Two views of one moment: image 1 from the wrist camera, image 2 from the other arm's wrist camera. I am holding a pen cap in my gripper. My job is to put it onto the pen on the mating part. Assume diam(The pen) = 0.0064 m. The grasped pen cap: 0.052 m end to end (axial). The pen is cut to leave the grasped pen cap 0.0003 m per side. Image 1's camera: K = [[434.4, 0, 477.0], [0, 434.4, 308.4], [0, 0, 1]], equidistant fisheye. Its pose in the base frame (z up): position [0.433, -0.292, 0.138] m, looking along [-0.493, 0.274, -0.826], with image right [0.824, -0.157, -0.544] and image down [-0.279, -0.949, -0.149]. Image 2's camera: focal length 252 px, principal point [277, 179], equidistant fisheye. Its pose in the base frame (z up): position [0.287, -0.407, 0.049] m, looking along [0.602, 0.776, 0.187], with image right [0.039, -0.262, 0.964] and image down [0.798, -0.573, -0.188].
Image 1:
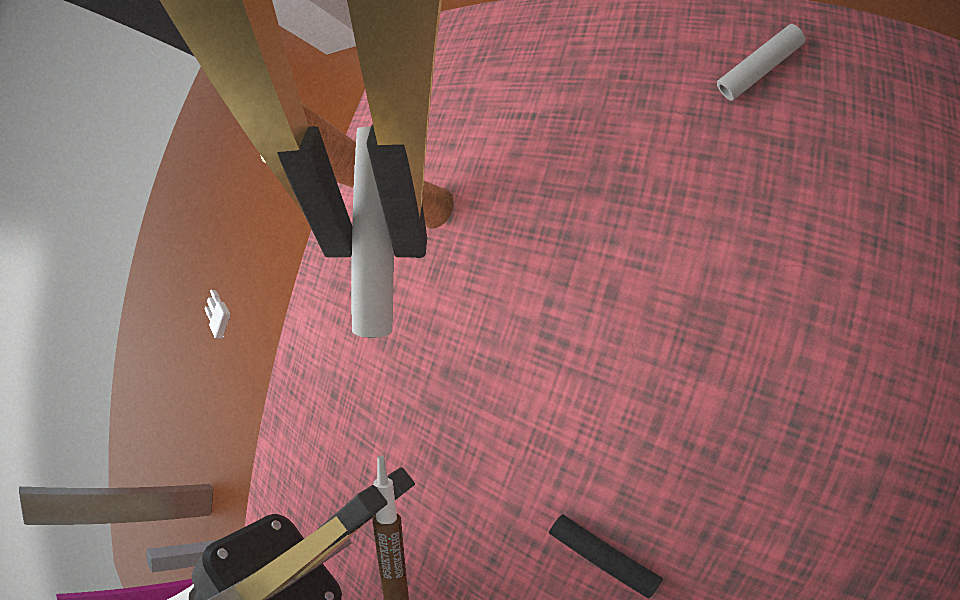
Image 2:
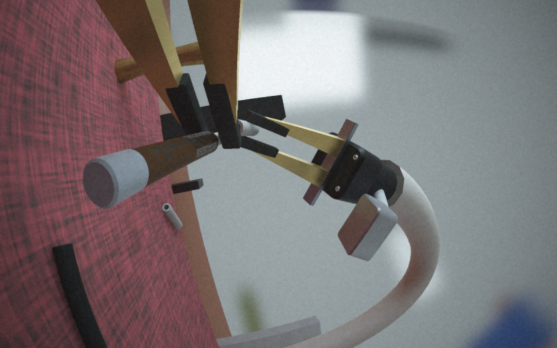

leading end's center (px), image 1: [372, 331]
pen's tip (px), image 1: [380, 456]
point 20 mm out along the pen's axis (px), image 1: [376, 393]
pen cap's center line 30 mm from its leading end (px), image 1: [374, 218]
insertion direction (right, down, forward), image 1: [-0.02, 0.98, 0.19]
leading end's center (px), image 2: [235, 127]
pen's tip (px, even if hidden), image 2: [223, 137]
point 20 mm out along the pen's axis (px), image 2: [233, 133]
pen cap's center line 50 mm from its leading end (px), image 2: [252, 129]
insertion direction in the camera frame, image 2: [-0.07, 0.25, -0.97]
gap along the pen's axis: 36 mm
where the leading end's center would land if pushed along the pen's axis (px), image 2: [218, 131]
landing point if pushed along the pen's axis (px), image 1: [379, 450]
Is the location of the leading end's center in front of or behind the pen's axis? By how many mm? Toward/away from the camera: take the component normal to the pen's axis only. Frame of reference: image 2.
behind, 2 mm
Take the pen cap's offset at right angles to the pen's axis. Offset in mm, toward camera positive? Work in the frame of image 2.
-2 mm
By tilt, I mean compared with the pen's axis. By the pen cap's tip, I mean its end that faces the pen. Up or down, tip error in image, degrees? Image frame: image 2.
Up 5°
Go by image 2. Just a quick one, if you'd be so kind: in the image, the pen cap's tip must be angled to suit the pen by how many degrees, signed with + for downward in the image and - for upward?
+5°
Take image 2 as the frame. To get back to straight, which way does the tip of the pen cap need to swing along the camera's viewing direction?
Toward the camera
